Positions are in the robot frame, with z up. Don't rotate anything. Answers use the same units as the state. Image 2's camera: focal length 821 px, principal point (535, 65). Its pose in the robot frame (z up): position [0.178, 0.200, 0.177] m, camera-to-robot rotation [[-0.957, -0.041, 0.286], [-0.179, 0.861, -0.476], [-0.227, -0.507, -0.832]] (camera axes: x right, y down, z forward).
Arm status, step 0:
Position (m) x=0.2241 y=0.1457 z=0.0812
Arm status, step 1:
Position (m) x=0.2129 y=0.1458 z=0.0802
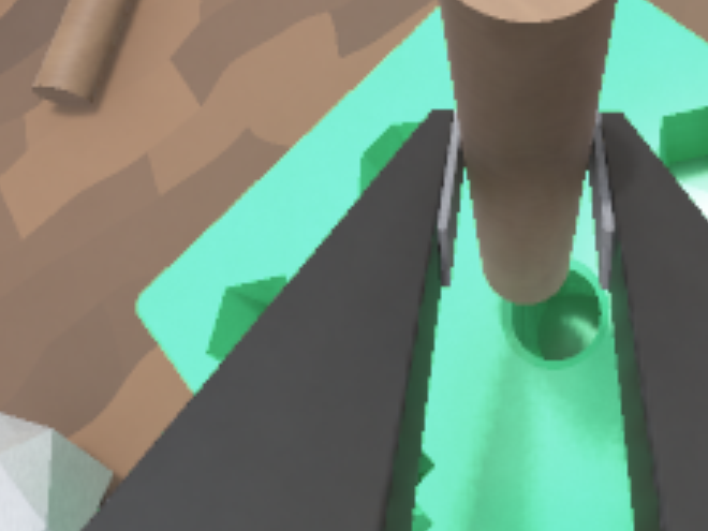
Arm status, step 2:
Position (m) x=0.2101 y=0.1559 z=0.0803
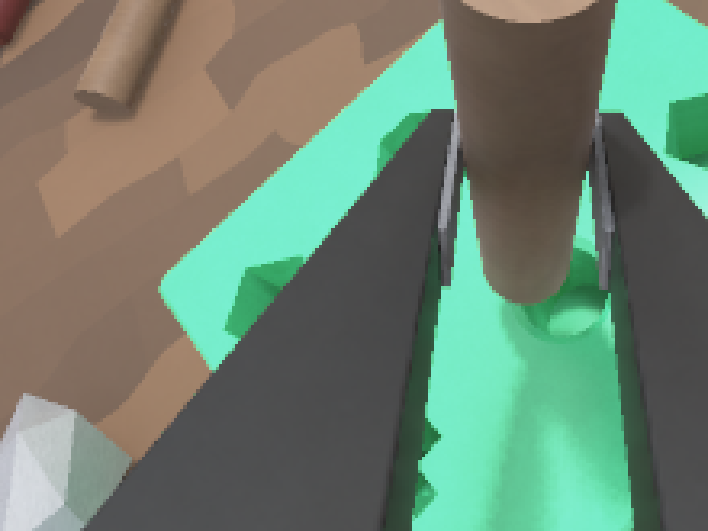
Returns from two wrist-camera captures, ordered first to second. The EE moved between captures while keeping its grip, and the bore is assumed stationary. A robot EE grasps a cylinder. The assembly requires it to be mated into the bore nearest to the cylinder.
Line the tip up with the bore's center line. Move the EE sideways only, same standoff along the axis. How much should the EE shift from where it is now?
x=-0.0029 y=-0.0006 z=0.0000

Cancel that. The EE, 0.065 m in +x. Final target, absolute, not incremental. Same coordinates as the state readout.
x=0.2751 y=0.1559 z=0.0803

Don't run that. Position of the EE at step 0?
x=0.2241 y=0.1457 z=0.0812
